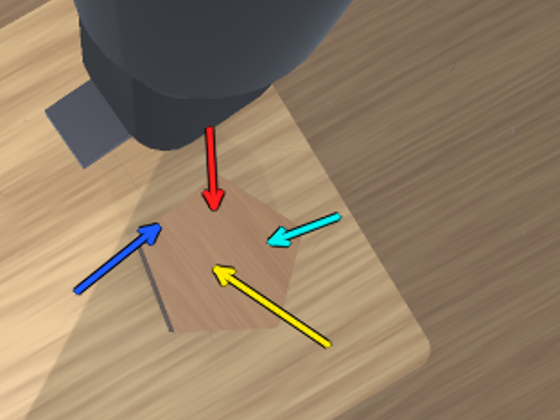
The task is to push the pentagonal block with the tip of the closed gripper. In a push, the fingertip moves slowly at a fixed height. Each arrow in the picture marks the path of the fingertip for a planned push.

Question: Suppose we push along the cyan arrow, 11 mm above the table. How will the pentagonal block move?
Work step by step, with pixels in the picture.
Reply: The push goes from [337, 216] to [271, 241].
In the picture, it goes mostly left.
The center of mass is at [217, 262].
The push's line passes through the center of mass.
Pushing left, through the center of mass, slides it with almost no turn.
Answer: It slides along with almost no turn.
